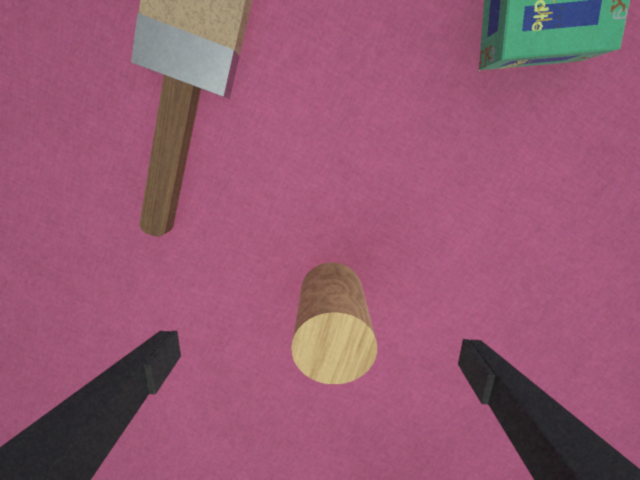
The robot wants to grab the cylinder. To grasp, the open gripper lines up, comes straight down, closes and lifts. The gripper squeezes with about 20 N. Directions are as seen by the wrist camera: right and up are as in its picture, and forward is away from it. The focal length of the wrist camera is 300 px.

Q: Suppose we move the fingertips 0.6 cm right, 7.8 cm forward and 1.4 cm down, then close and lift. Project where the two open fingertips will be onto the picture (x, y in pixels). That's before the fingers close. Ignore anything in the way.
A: [246, 323] and [411, 328]

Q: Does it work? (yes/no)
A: yes
